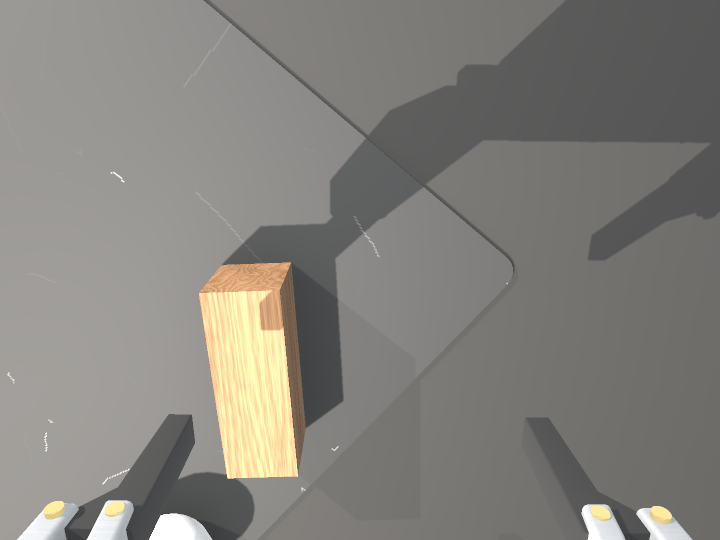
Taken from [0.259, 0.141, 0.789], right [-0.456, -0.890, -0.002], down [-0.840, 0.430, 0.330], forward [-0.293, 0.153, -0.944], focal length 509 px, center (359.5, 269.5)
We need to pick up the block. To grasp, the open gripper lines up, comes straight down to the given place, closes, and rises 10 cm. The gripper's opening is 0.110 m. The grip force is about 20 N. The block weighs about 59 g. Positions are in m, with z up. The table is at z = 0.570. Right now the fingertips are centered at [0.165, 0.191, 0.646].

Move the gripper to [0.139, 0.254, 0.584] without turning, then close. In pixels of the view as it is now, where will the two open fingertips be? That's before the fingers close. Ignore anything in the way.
[152, 438] and [380, 440]

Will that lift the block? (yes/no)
yes

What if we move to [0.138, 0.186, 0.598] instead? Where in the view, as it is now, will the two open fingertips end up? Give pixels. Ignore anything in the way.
[270, 402] and [521, 404]

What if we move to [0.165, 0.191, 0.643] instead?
[197, 422] and [519, 425]

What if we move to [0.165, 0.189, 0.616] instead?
[221, 378] and [503, 380]

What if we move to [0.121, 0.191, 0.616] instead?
[273, 462] and [539, 464]

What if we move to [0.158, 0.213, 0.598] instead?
[192, 391] and [446, 393]

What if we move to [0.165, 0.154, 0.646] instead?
[287, 386] and [627, 389]

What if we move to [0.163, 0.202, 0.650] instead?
[164, 455] and [496, 458]

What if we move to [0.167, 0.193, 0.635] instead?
[195, 406] and [505, 408]
